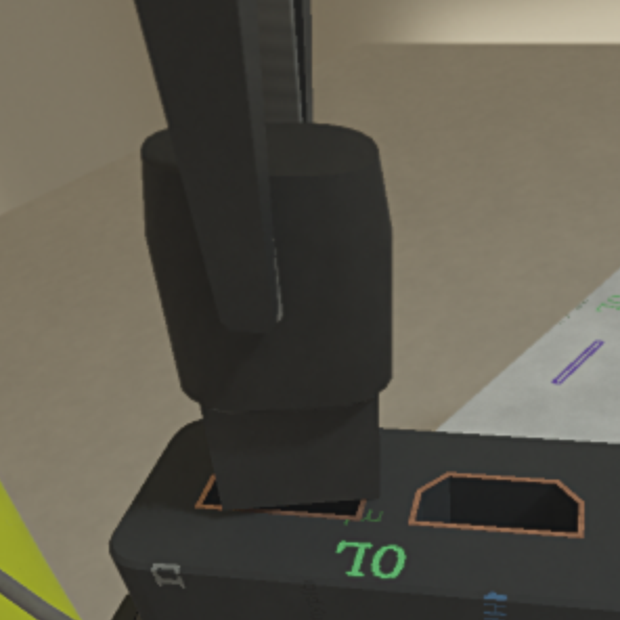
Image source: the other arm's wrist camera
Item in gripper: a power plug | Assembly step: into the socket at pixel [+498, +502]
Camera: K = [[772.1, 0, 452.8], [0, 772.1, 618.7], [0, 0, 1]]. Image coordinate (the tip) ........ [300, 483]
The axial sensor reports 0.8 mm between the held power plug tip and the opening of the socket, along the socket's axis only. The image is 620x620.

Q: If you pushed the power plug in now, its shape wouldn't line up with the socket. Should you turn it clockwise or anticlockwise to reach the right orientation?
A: Turn it clockwise.
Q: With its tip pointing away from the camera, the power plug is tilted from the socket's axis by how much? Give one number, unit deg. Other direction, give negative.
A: 1
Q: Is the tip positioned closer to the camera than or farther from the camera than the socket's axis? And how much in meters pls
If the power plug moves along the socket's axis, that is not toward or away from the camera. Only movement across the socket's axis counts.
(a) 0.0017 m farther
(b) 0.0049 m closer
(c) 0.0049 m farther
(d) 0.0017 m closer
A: c
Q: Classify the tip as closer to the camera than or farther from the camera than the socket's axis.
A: Farther
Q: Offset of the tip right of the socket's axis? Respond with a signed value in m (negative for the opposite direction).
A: -0.0209
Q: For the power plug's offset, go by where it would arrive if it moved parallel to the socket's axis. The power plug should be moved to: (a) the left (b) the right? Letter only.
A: b
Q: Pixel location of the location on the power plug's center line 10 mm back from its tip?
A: [291, 403]
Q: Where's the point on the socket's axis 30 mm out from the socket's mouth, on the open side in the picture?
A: [509, 202]
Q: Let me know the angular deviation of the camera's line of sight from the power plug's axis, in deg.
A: 51
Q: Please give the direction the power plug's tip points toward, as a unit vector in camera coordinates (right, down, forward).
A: [-0.06, 0.65, 0.76]
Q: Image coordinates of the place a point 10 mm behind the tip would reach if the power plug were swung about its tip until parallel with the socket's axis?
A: [283, 403]
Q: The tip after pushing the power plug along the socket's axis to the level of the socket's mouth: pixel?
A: [301, 489]
